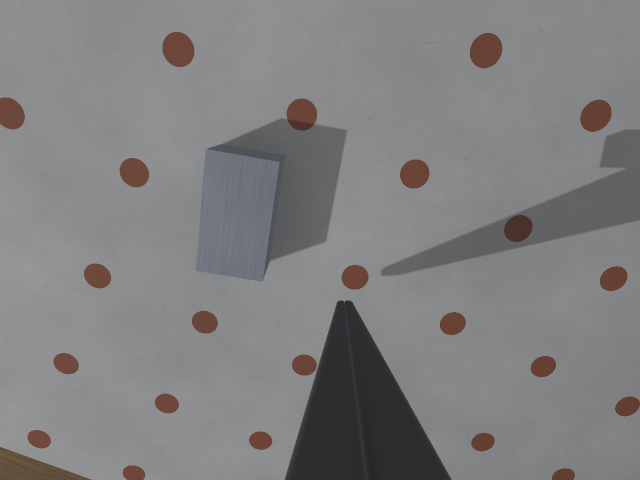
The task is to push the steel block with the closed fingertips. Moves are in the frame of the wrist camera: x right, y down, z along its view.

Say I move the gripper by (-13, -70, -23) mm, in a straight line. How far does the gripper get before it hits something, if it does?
All the way
